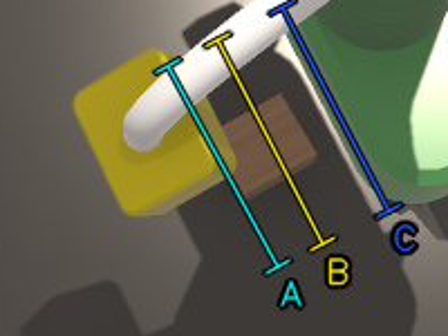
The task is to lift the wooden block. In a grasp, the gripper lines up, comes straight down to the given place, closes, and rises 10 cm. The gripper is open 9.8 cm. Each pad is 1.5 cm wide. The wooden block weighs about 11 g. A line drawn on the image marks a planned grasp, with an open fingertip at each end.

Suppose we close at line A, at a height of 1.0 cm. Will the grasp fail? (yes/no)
no
